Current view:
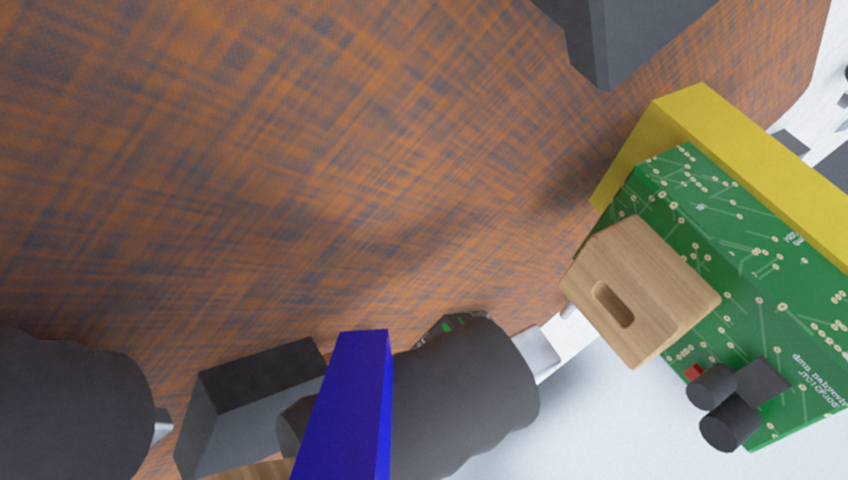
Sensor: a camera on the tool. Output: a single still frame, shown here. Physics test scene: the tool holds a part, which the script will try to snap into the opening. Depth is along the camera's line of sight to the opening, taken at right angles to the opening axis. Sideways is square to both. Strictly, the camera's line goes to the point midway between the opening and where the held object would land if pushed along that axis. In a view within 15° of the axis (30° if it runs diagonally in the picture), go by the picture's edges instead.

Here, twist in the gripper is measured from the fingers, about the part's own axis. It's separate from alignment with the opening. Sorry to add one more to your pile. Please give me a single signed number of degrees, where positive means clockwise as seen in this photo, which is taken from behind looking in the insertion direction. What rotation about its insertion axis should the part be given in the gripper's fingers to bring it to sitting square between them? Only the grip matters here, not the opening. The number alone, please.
-30.8
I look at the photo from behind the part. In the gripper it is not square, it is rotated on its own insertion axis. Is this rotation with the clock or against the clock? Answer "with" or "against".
with
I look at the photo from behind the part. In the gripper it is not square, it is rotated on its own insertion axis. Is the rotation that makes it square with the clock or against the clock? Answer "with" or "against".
against
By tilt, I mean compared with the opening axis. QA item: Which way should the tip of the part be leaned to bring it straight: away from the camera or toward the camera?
The tip should be leaned 2.7° toward the camera.
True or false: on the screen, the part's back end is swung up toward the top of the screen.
True
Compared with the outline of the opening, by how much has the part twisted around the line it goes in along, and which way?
Clockwise, 3.5°.
